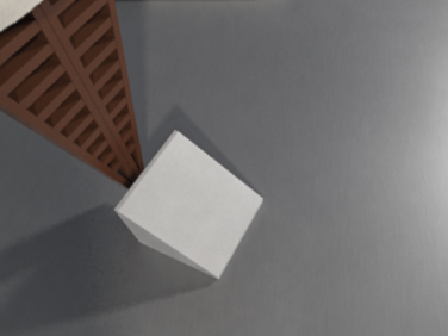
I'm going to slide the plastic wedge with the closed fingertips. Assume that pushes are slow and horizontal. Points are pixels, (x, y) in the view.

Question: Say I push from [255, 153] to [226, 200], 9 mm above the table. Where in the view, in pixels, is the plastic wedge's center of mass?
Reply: [187, 205]

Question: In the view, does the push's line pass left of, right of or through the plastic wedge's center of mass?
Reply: Right of it

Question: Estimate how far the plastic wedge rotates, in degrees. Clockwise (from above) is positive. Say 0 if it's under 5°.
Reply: 18
